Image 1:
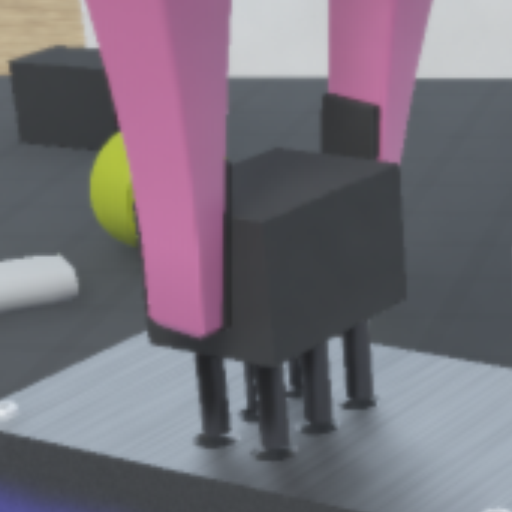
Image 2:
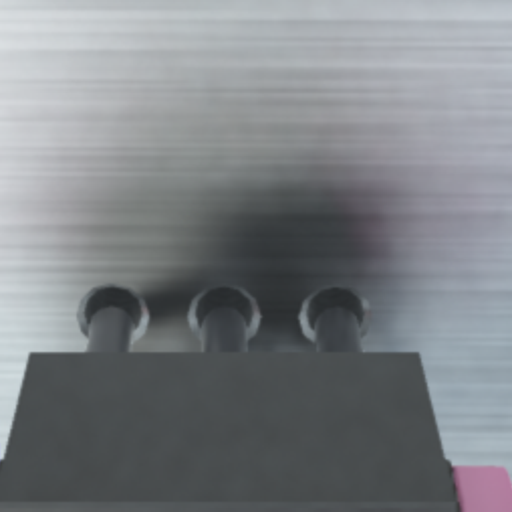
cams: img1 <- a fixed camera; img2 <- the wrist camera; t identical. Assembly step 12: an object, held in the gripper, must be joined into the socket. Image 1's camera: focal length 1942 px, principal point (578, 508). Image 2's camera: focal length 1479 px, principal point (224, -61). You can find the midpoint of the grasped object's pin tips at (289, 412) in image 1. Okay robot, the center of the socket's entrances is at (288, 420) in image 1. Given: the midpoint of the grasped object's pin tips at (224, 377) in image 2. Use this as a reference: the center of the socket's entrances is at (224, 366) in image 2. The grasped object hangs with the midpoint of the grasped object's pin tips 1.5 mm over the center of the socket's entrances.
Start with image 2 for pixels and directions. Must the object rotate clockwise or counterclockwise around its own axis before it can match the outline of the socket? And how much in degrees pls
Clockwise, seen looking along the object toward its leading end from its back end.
0 degrees
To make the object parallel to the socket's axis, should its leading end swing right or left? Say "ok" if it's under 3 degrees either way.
ok
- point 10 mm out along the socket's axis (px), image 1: (283, 364)
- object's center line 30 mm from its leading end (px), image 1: (274, 239)
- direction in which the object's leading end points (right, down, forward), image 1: [0.02, 0.91, 0.42]
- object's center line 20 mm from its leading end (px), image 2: (224, 491)
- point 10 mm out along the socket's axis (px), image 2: (223, 419)
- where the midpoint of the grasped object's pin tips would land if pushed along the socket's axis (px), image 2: (224, 370)
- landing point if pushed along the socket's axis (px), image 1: (290, 420)
